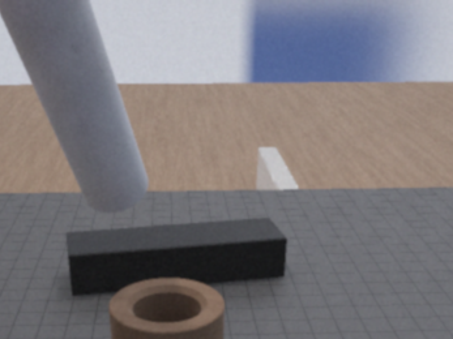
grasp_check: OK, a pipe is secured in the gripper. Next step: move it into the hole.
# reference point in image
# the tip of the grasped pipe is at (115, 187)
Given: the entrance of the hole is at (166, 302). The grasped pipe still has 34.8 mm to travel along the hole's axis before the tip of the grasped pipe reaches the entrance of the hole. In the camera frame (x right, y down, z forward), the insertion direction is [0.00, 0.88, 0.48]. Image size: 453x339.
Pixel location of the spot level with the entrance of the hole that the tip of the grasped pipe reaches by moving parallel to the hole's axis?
(121, 278)

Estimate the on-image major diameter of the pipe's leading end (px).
66 px

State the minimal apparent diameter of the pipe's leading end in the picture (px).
48 px

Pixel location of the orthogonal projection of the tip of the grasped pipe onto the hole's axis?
(164, 205)

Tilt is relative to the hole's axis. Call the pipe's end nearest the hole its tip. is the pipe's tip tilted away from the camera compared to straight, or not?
yes

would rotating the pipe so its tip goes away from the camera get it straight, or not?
no

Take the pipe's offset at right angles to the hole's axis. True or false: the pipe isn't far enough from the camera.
False

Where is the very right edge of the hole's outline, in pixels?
(201, 301)

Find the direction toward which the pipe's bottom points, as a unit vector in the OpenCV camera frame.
[0.16, 0.51, 0.84]

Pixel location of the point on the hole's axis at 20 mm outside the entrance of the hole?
(165, 248)

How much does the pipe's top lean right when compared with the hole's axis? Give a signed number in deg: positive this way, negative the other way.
-11.7

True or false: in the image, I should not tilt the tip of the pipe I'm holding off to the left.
False
